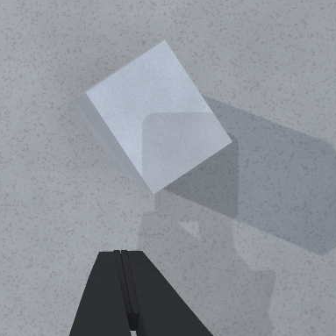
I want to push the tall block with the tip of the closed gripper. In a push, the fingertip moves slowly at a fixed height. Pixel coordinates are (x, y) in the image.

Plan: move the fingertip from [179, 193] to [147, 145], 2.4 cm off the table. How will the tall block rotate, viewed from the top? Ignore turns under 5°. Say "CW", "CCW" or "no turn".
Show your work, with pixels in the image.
In the image, it goes mostly up.
The center of mass is at [135, 117]. Projected to the push's height, it's at [127, 117].
The push's line passes through the center of mass.
Pushing up, through the center of mass, slides it with almost no turn.
Answer: no turn
